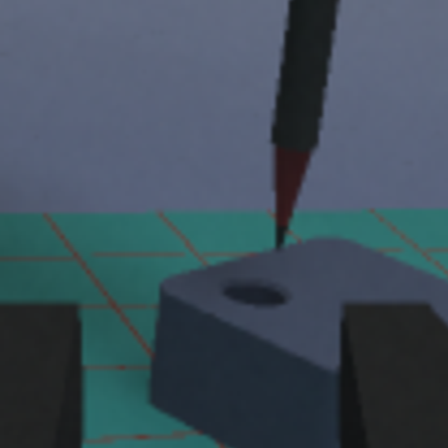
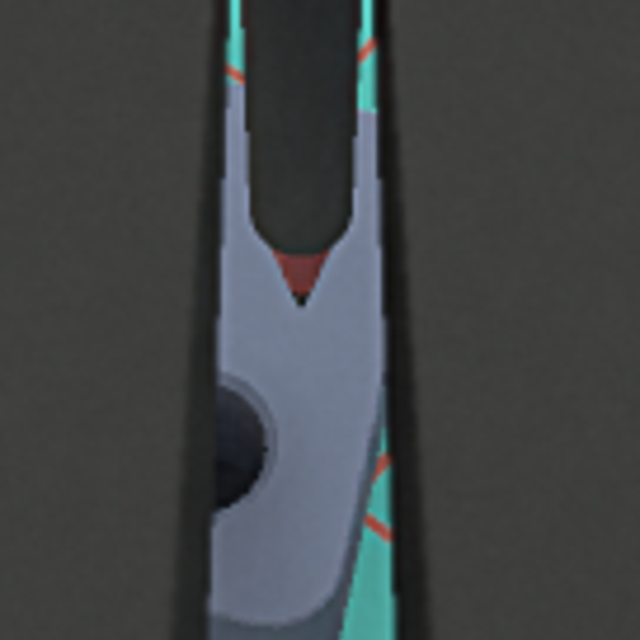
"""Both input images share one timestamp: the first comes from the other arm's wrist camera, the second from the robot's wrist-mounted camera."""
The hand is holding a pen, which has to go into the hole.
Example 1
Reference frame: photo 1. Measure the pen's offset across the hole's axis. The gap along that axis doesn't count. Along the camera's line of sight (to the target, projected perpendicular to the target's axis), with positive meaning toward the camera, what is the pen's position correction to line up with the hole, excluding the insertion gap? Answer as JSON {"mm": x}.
{"mm": -10.9}
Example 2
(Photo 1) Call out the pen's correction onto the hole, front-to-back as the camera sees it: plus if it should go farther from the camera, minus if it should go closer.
+10.9 mm
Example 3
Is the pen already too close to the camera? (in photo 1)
Yes
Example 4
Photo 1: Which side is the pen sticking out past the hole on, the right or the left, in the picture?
right
